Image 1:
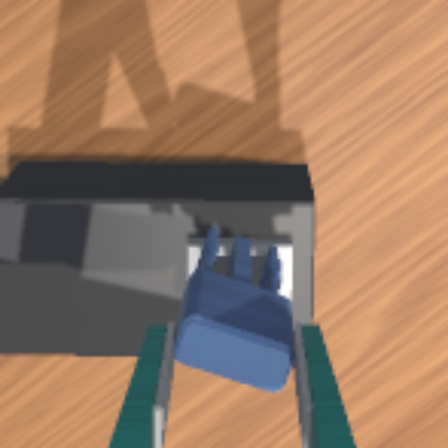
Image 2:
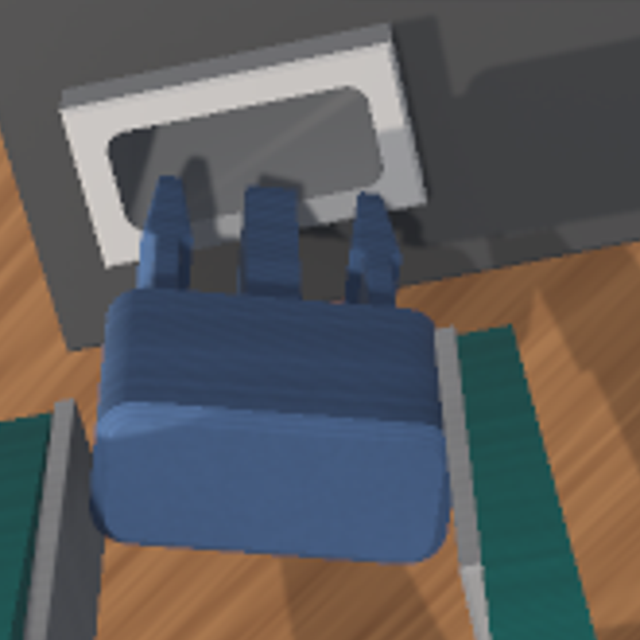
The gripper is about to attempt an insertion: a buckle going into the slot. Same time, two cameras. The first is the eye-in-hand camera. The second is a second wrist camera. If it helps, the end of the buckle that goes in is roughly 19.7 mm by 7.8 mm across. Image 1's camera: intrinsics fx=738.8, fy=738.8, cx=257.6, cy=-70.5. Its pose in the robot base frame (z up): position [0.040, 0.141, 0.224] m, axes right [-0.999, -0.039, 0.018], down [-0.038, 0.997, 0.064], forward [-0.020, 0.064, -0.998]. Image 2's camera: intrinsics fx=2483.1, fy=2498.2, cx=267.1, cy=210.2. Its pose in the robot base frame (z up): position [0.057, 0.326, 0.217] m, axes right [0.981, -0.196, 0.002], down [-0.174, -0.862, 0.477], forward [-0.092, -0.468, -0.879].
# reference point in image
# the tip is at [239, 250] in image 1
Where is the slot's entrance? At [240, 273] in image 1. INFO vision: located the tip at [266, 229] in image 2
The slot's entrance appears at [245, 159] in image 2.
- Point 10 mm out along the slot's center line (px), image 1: [239, 296]
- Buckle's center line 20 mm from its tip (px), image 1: [236, 299]
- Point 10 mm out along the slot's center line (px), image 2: [244, 221]
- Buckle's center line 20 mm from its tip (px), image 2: [269, 351]
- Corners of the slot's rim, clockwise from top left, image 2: [102, 135], [364, 82], [387, 183], [130, 234]
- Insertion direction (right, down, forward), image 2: [0.00, -0.48, 0.88]
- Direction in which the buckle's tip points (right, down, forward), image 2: [-0.01, -0.43, 0.90]
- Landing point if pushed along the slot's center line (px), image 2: [266, 227]
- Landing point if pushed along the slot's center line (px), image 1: [239, 249]
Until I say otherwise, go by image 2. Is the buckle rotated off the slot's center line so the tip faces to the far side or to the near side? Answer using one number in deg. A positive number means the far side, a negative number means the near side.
3
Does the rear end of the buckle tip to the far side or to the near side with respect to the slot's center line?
Near side
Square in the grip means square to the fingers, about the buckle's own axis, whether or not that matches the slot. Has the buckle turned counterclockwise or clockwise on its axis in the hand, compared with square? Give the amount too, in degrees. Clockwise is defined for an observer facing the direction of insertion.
18 degrees clockwise
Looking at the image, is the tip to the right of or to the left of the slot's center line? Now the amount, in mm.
1.6 mm right
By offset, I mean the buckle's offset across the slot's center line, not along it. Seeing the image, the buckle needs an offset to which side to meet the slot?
The left
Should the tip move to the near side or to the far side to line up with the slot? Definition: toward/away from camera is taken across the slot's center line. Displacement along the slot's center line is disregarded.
Near side
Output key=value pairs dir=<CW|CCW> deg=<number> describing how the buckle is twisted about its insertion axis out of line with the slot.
dir=CW deg=18
